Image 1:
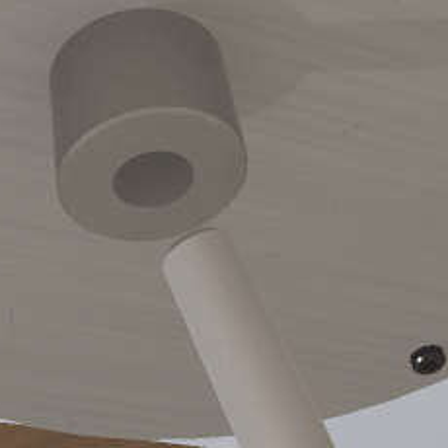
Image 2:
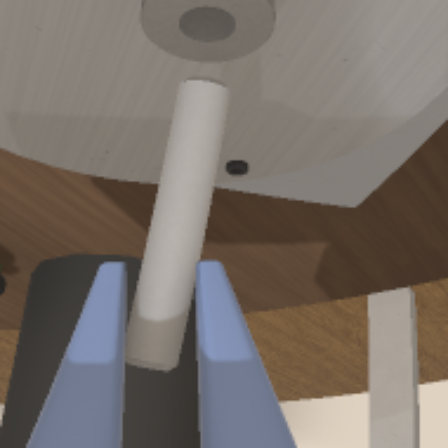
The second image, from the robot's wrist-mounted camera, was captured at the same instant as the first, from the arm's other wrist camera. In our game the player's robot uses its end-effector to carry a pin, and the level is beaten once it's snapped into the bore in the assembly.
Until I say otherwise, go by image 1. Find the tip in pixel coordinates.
[193, 244]
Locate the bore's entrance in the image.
[154, 179]
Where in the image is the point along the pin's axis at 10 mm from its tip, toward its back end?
[241, 347]
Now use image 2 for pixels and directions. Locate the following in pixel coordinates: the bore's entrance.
[207, 24]
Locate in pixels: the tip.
[206, 82]
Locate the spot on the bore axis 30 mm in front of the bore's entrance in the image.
[192, 232]
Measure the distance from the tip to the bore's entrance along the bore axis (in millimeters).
7.6
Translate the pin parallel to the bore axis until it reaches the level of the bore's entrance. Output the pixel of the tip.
[208, 36]
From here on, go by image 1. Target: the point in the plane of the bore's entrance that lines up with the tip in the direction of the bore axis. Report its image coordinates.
[181, 178]
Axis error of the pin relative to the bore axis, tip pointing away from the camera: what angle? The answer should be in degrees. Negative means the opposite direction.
-11
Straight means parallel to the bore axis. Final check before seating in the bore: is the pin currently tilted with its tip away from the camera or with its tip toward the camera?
It is tilted with its tip 11° toward the camera.
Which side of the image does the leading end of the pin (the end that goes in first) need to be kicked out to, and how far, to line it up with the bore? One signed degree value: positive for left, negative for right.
-14°
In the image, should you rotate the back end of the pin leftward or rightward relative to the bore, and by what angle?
Leftward, 14°
